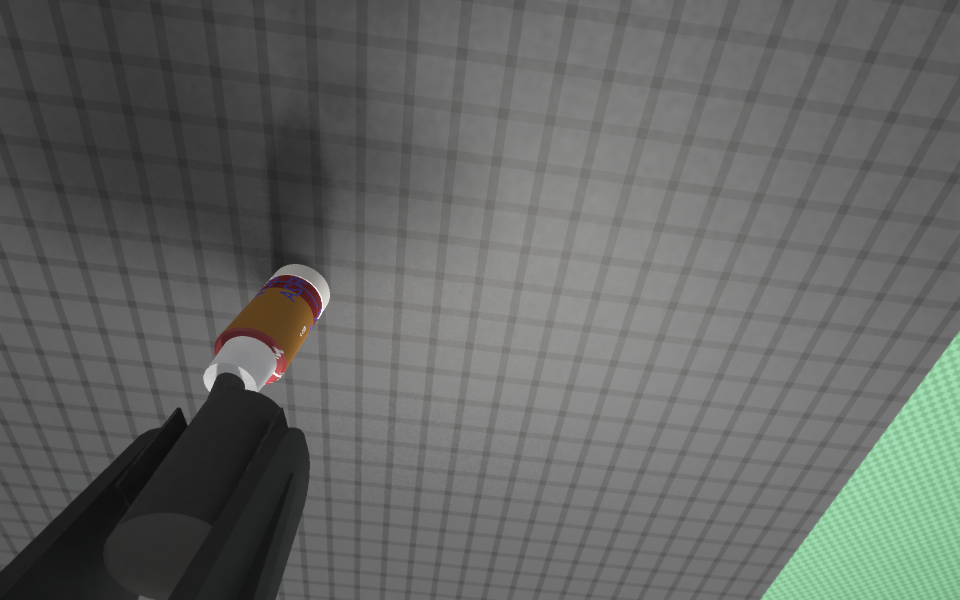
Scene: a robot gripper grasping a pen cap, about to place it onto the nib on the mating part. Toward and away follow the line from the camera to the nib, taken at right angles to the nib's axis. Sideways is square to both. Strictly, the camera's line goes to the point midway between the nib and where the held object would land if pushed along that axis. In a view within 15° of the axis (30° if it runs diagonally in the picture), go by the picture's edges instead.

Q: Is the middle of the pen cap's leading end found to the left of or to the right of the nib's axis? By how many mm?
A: right, 6.7 mm
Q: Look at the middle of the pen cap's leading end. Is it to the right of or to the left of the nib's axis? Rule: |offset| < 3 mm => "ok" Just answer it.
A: right
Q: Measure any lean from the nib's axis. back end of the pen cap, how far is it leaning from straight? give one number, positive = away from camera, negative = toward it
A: -11°
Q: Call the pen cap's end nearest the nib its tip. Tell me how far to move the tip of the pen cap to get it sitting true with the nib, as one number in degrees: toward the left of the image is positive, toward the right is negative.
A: -2°
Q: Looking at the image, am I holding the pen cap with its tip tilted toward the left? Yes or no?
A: Yes
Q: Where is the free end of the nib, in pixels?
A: (215, 403)
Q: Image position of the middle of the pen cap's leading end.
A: (243, 424)
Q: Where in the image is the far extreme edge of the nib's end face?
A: (212, 408)
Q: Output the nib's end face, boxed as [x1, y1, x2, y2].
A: [206, 396, 225, 410]
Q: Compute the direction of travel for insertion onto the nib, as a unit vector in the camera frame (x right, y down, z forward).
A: [0.03, -0.49, 0.87]
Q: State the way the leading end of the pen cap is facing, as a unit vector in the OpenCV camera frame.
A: [-0.13, -0.37, 0.92]
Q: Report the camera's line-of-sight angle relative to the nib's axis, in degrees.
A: 50°
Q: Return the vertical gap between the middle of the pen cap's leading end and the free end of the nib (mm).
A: 5.8 mm
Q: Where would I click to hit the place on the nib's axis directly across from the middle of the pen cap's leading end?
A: (200, 423)
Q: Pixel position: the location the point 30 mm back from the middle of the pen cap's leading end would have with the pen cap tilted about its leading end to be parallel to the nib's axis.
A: (146, 575)
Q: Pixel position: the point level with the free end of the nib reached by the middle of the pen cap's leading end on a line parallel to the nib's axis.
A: (256, 404)
